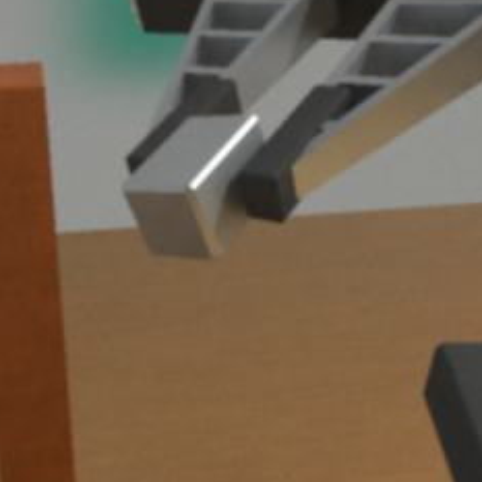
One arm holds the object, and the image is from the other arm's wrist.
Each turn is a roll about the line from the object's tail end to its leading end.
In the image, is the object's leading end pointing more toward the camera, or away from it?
toward
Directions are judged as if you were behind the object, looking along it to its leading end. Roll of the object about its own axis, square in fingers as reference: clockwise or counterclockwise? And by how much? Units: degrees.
8° clockwise
